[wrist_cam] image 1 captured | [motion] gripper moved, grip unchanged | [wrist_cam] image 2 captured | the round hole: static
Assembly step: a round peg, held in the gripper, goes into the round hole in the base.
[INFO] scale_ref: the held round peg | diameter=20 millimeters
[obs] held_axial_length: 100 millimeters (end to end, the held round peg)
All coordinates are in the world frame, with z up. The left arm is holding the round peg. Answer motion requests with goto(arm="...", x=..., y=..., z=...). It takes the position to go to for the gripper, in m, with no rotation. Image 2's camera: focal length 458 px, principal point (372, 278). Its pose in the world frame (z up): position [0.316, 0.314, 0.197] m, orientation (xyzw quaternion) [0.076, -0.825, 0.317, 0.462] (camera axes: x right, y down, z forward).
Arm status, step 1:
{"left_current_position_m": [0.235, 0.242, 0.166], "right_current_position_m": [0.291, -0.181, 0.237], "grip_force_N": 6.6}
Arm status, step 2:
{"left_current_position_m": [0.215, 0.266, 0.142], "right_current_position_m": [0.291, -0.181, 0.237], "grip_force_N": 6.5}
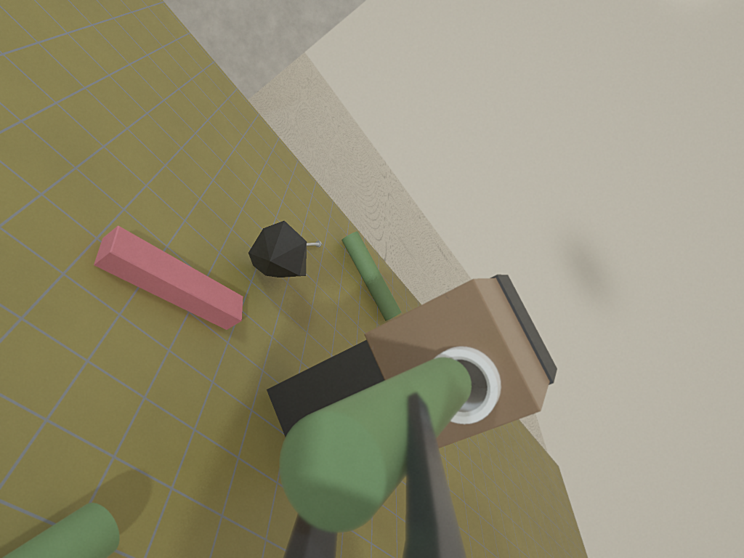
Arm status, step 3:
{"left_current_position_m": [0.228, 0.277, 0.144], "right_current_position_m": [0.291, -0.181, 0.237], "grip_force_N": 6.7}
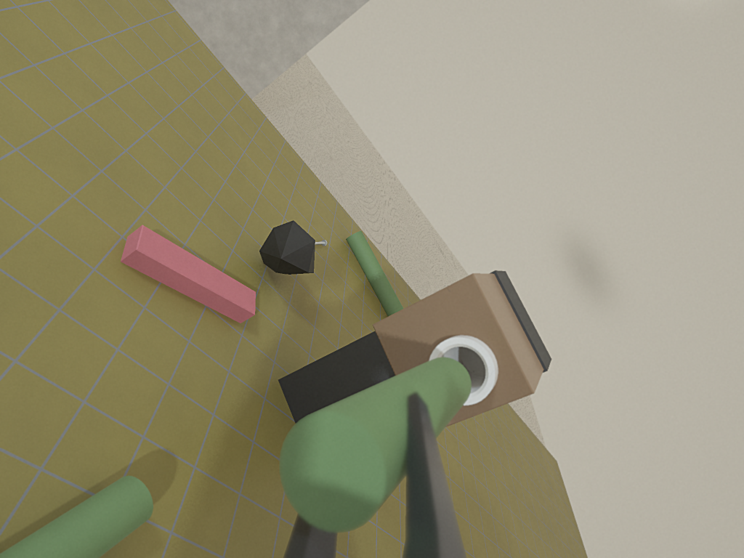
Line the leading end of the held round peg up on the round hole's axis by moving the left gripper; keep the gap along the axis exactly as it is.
goto(arm="left", x=0.228, y=0.277, z=0.144)
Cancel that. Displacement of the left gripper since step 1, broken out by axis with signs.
[-0.007, 0.035, -0.022]
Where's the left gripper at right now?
[0.228, 0.277, 0.144]
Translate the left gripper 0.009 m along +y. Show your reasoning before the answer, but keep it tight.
Now at [0.228, 0.277, 0.144]
Move by [0.000, 0.009, 0.000]
x: 0.228 + 0.000 = 0.228
y: 0.277 + 0.009 = 0.286
z: 0.144 + 0.000 = 0.144
Final answer: goto(arm="left", x=0.228, y=0.286, z=0.144)
